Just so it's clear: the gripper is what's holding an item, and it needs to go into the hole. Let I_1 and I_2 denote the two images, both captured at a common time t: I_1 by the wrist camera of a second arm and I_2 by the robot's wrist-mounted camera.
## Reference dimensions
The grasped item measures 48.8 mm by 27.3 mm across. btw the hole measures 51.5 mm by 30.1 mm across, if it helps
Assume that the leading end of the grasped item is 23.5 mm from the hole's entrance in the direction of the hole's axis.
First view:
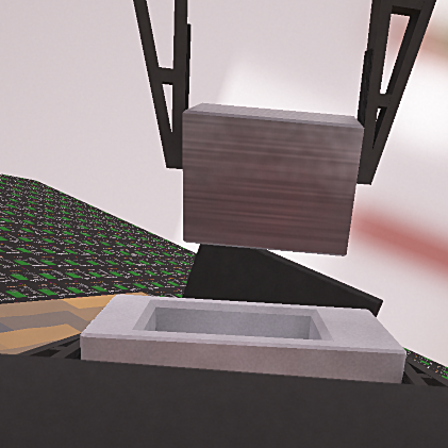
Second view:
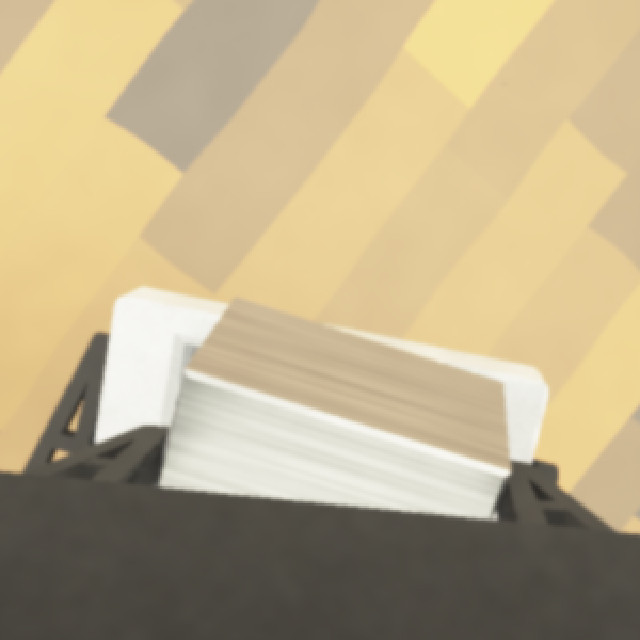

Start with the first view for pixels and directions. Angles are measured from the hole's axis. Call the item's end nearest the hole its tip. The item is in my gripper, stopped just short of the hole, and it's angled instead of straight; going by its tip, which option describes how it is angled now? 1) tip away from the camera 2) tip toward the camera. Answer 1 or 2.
1
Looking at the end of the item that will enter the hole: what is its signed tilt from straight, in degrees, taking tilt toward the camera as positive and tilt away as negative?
-10°
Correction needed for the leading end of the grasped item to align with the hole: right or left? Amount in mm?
left, 8.4 mm
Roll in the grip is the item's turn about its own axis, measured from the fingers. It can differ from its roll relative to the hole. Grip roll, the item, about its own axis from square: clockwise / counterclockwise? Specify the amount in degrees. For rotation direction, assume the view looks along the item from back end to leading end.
clockwise, 12°
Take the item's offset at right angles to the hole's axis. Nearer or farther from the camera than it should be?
farther
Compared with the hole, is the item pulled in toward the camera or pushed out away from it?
Pushed out
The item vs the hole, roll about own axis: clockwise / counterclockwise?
clockwise
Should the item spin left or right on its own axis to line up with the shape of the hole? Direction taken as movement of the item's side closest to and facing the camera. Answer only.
right
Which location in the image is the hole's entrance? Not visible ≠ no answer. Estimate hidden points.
(234,318)
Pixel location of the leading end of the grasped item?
(267,236)
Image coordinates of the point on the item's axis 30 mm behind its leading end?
(274,138)
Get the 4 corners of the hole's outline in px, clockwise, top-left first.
(156,301), (311,310), (326,338), (140,328)
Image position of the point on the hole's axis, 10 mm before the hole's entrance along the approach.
(236,286)
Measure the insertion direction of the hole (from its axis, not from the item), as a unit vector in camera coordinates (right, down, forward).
[-0.08, 0.95, 0.30]
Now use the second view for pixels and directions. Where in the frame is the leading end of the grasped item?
(348,406)
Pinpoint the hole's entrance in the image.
(296,442)
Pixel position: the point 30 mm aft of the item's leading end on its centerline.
(327,482)
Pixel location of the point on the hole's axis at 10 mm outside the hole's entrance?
(291,455)
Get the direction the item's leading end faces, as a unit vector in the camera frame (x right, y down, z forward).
[0.07, -0.38, 0.92]
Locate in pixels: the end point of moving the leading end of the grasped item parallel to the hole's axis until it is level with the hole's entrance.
(354,379)
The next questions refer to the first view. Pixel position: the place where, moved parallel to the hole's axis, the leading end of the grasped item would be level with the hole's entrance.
(262,307)
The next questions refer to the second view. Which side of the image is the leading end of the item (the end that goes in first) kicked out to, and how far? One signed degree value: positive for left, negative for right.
-3°
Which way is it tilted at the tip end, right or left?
right
